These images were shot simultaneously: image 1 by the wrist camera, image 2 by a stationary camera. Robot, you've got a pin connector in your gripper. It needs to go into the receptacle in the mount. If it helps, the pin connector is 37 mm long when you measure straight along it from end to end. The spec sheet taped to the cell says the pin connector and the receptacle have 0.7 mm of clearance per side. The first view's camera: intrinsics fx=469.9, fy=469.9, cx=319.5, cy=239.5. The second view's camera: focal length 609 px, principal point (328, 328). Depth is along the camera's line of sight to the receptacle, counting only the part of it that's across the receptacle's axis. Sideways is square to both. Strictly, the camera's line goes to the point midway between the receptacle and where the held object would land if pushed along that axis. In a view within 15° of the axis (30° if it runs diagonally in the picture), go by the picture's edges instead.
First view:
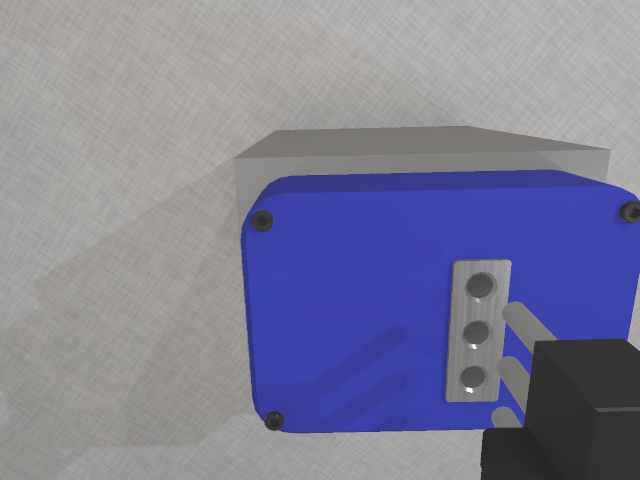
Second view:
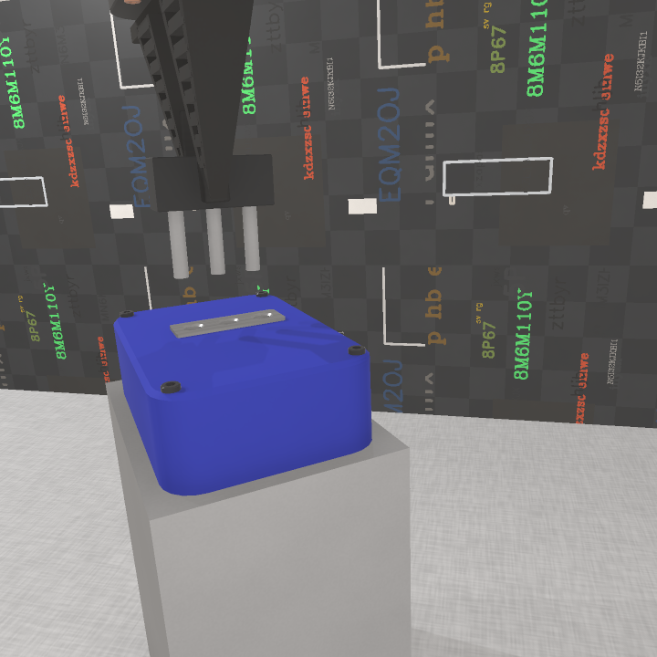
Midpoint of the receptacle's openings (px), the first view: (477, 334)
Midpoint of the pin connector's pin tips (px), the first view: (507, 366)
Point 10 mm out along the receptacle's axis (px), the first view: (492, 356)
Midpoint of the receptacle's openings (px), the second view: (228, 321)
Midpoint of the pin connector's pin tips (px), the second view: (218, 273)
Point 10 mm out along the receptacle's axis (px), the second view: (225, 292)
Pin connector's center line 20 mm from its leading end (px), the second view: (213, 211)
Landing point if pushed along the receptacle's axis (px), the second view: (222, 321)
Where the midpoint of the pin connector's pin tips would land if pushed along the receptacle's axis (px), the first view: (481, 328)
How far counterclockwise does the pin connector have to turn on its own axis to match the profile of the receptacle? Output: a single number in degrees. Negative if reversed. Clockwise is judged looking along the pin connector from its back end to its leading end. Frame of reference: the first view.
0
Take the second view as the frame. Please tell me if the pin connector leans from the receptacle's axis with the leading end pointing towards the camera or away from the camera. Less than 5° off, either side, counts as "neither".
neither
